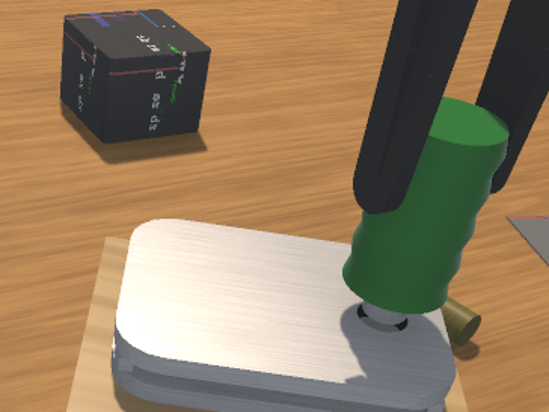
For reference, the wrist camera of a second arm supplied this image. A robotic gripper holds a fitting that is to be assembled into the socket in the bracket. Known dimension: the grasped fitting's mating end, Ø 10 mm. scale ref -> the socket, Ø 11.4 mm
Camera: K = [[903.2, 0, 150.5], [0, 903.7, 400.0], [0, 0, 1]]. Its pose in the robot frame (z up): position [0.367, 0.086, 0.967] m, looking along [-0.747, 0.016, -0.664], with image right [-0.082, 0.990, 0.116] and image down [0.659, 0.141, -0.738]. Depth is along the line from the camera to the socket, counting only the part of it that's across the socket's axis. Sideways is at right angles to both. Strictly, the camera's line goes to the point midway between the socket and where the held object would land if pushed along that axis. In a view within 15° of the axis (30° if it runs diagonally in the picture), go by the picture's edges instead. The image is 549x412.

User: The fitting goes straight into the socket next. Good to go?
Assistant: Yes. It's lined up and straight, so guide it straight in.
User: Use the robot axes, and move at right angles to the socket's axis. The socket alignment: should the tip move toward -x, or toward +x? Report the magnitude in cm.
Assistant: 0.03 cm +x
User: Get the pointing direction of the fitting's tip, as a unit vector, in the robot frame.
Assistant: [0.00, 0.00, -1.00]
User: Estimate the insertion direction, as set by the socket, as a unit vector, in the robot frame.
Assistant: [0.00, 0.00, -1.00]
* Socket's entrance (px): (382, 316)
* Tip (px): (384, 311)
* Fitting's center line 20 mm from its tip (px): (412, 232)
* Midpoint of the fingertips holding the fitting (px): (423, 199)
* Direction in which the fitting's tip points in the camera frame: [-0.12, 0.74, 0.66]
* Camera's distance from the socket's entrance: 20.6 cm
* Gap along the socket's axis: 0.12 cm
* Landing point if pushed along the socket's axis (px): (382, 315)
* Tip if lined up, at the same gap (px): (384, 311)
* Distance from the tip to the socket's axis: 0.03 cm
